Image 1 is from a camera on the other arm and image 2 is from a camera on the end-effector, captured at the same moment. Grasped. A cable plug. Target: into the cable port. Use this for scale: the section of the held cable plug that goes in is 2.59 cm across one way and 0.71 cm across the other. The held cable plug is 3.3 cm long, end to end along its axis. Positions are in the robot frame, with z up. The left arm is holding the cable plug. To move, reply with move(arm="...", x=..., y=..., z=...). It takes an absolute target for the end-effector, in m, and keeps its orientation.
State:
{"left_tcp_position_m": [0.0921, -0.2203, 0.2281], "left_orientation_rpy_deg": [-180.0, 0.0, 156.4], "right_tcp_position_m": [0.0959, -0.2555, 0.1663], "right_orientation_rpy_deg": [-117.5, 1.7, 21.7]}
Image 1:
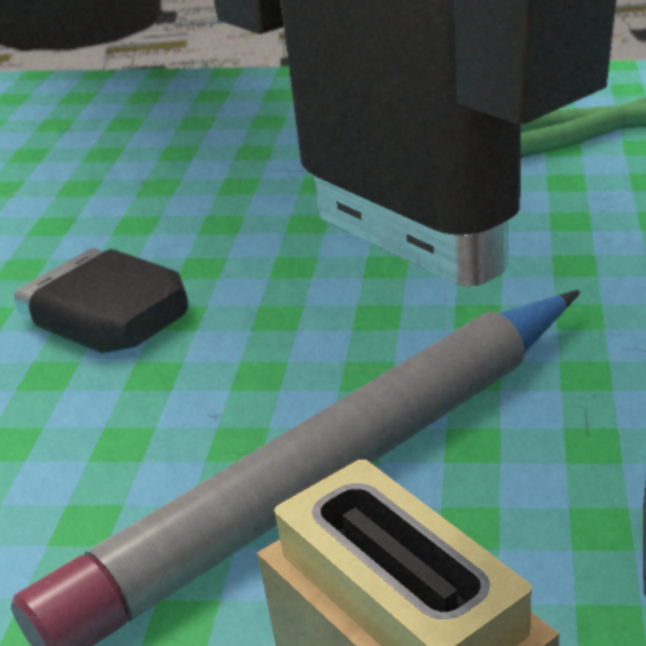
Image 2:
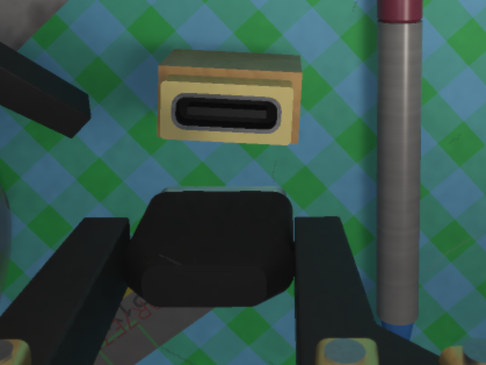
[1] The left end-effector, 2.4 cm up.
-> move(arm="left", x=0.0921, y=-0.2203, z=0.2521)
